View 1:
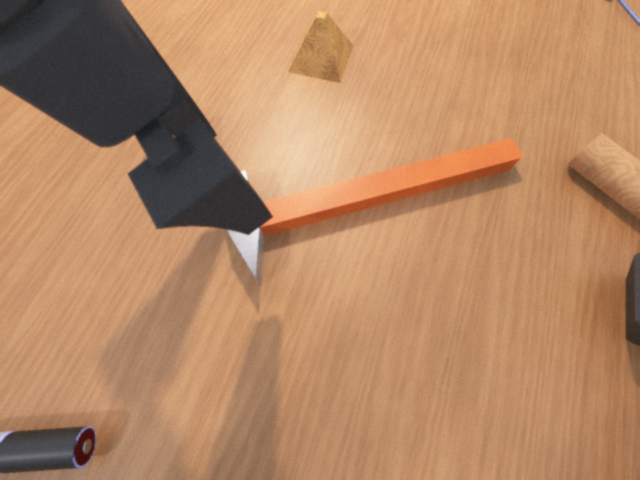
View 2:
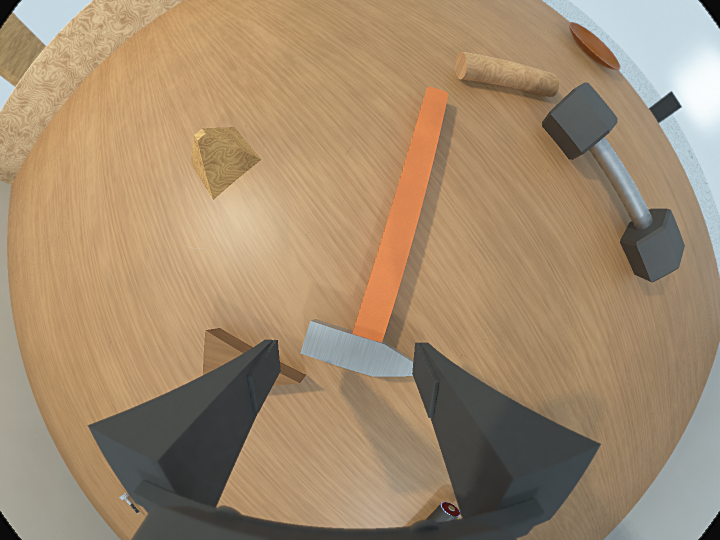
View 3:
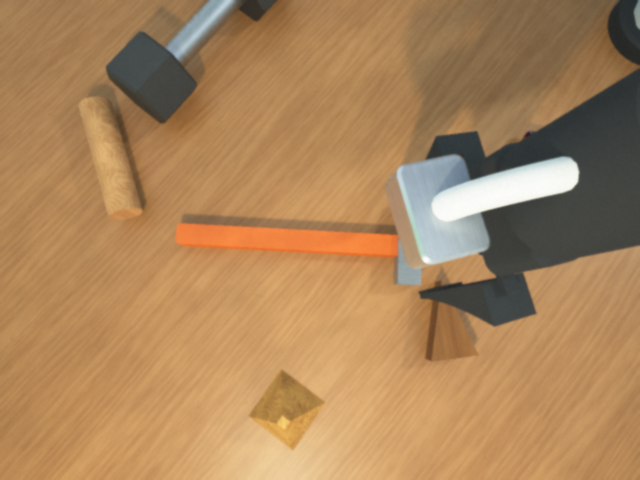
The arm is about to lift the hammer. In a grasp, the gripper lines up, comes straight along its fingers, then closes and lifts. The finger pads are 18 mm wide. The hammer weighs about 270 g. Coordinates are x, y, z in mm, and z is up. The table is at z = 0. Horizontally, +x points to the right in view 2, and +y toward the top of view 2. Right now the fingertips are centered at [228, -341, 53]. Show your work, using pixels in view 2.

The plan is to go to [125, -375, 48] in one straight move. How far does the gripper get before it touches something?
Path of the gripper's tip: [345, 358] to [180, 397]
Height above the table: 53 mm to 48 mm
Nothing is in the way.
Answer: All the way
